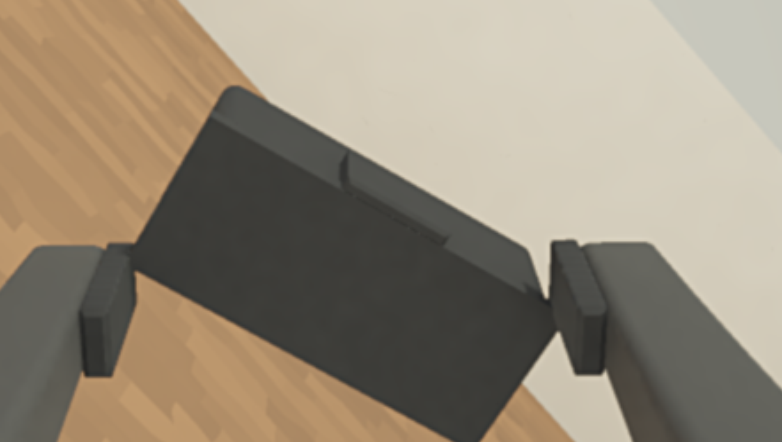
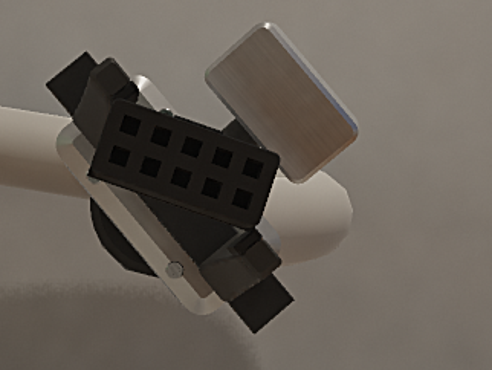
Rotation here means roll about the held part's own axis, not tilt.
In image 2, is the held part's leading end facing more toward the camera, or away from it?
toward
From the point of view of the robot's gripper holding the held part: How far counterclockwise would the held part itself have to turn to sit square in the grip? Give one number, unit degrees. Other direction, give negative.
31
